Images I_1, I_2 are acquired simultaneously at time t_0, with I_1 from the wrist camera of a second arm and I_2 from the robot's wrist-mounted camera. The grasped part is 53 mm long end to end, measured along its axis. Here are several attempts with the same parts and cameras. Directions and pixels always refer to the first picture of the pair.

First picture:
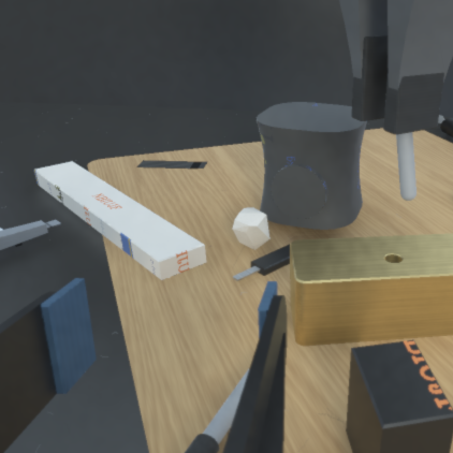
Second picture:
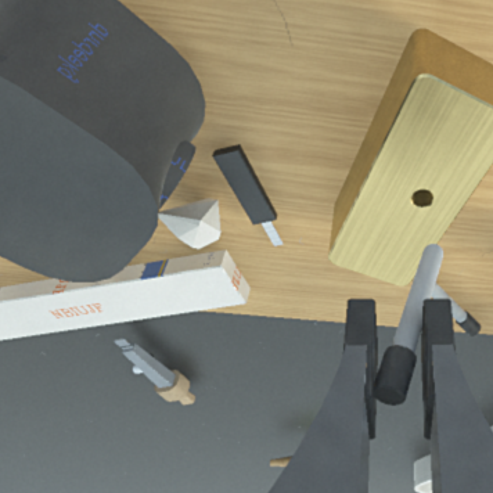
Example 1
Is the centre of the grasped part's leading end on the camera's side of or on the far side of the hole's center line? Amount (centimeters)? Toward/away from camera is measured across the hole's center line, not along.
Camera's side, 0.05 cm

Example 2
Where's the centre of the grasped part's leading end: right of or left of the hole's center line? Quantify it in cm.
Right, 0.36 cm

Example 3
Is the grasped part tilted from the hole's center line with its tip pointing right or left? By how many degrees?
Right, 10°

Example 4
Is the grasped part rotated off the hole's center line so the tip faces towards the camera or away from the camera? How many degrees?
Towards, 11°

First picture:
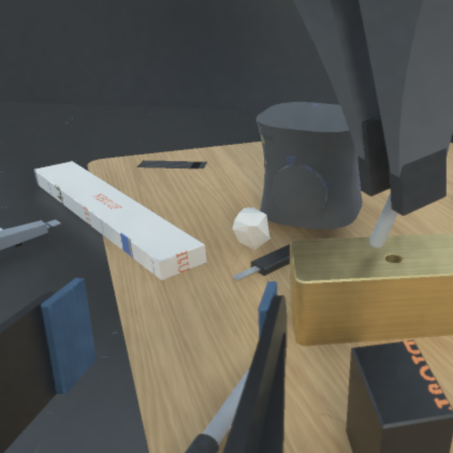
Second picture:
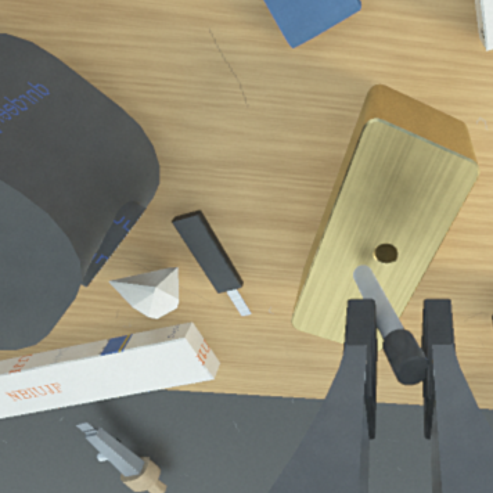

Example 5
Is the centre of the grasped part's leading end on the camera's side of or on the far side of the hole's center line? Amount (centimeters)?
Far side, 0.34 cm

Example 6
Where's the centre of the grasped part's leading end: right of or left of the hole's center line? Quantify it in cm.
Left, 0.81 cm

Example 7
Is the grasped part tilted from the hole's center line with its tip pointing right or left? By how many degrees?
Left, 16°

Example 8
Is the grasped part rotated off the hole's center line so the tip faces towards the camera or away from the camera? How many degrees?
Away, 8°

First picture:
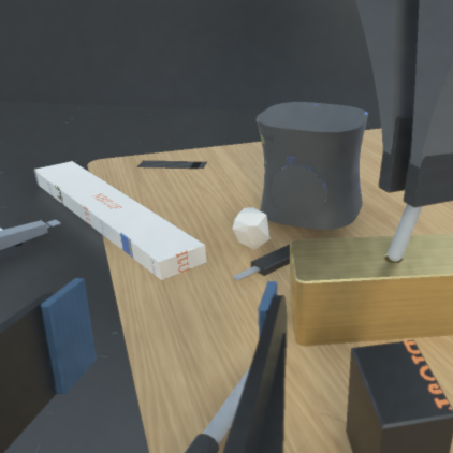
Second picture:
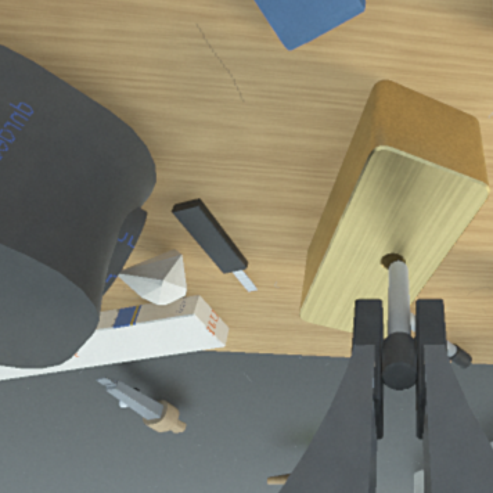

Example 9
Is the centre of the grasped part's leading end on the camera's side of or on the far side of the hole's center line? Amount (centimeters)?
Camera's side, 0.24 cm

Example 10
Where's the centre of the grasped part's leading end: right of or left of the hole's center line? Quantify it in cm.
Left, 0.02 cm

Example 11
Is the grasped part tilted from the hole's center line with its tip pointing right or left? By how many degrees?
Left, 15°

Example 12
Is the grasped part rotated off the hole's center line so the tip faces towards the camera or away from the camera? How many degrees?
Towards, 13°

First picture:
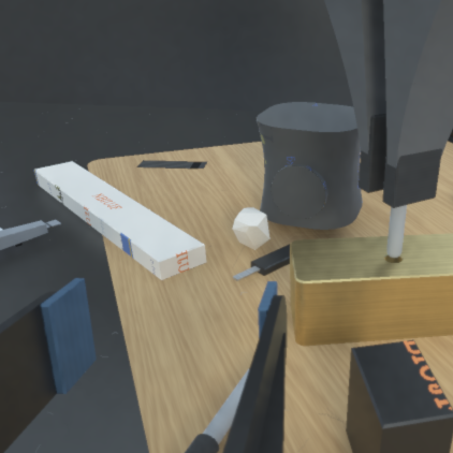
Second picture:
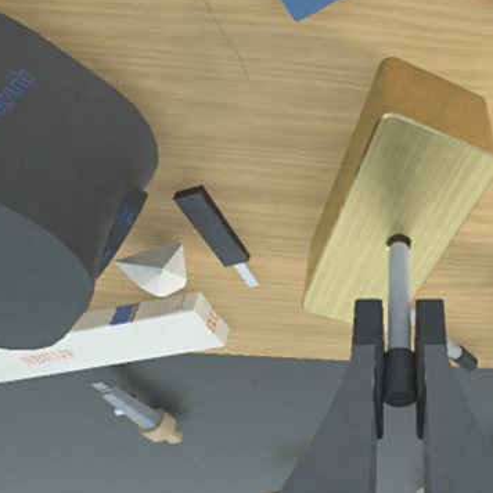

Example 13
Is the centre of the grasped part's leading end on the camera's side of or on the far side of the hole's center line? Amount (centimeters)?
0.00 cm

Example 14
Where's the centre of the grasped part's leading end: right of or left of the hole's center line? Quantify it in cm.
0.00 cm

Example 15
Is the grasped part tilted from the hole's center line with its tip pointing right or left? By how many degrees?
0°

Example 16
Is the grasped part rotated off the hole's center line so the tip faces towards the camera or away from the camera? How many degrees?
0°
